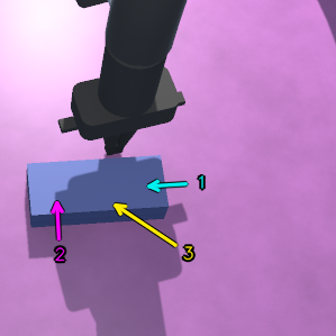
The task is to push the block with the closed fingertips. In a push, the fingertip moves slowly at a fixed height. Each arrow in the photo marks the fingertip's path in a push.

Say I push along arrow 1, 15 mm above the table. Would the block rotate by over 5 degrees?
No
